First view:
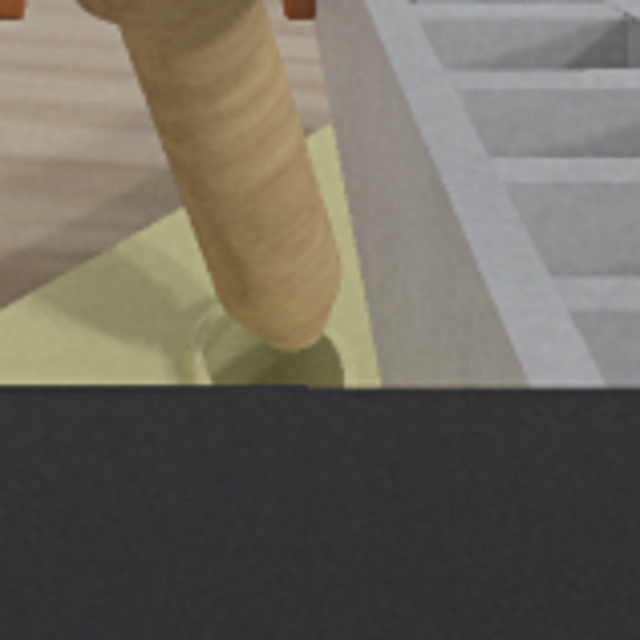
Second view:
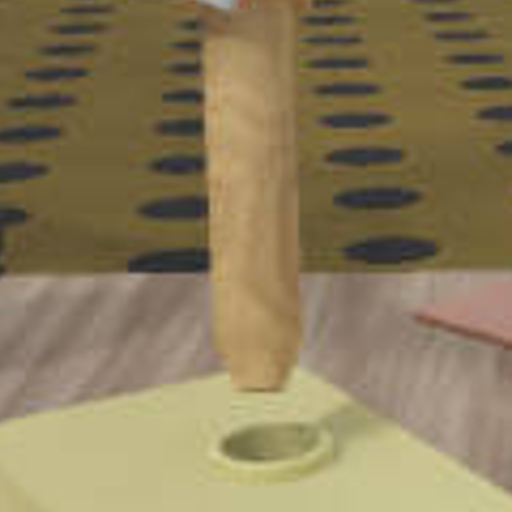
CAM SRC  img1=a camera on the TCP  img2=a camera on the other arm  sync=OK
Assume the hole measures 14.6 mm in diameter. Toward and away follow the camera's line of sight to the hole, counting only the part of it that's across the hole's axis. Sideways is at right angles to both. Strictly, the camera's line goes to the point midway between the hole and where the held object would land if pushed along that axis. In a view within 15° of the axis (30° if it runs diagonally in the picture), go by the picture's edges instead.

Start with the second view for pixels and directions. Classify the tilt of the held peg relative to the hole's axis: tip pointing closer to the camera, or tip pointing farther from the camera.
Closer
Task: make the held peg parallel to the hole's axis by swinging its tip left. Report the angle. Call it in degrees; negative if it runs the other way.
-4
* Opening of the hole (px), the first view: (274, 364)
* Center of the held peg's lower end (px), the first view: (293, 320)
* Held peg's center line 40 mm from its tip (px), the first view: (204, 54)
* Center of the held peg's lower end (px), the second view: (261, 390)
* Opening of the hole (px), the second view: (271, 442)
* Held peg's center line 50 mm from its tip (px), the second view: (246, 32)
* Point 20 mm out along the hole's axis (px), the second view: (256, 308)
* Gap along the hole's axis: 8 mm
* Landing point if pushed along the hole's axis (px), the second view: (266, 442)
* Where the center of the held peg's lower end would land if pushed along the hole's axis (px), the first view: (274, 369)
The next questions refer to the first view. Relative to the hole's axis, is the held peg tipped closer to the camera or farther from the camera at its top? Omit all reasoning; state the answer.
Closer
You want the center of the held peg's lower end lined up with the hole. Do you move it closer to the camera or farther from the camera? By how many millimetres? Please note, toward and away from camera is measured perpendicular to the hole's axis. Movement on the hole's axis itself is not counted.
Farther, 1 mm
